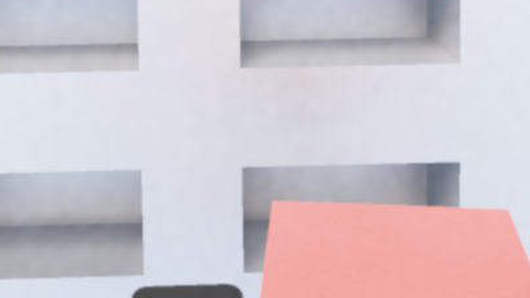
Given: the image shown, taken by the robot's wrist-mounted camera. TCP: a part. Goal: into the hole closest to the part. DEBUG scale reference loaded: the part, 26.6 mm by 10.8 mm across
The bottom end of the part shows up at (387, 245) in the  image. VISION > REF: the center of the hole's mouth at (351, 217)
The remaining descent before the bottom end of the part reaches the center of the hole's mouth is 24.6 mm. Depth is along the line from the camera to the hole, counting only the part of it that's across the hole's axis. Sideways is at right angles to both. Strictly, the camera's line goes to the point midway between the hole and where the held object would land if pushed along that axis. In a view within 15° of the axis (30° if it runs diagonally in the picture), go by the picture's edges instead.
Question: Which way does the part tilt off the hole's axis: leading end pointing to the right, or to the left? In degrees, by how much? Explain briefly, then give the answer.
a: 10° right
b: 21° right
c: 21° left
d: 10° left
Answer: Leading end at (387, 245)
10 mm back along its center line: (393, 293)
If it were straight, that would be at (408, 286)
The difference has a component of 15.9 px to the left
At about 9.48 px/mm, that's 15.9 / 9.48 = 1.7 mm
Its tail end leans asin(1.7 / 10) = 10° that way, so its leading end points to the right
So: a
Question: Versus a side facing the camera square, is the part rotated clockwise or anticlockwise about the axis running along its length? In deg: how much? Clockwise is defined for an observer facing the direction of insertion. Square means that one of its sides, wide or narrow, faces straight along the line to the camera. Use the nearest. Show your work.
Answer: Across its leading end, its midline runs from (280, 241) to (498, 250)
Square to the camera, that would run from (281, 252) to (498, 238)
So it's rolled about 7° clockwise
So: Clockwise, 7°
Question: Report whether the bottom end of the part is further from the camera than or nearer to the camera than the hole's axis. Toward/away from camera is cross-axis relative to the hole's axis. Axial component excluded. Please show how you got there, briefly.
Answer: Leading end at (387, 245), hole at (351, 217)
Gap along the axis ≈ 24.6 mm
Pushed straight in, it lands at (351, 171)
Its miss has a component of 42.2 px nearer to the camera
Scale that way ≈ 6.76 px/mm
Offset = 42.2 / 6.76 = 6.2 mm
So: Nearer
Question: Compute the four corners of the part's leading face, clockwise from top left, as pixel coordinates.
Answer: (279, 204), (499, 212), (498, 287), (280, 277)
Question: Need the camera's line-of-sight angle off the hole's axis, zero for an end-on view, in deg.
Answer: 24°
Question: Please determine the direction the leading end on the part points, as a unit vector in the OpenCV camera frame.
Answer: [0.12, -0.16, 0.98]
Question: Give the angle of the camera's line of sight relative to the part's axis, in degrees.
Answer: 29°
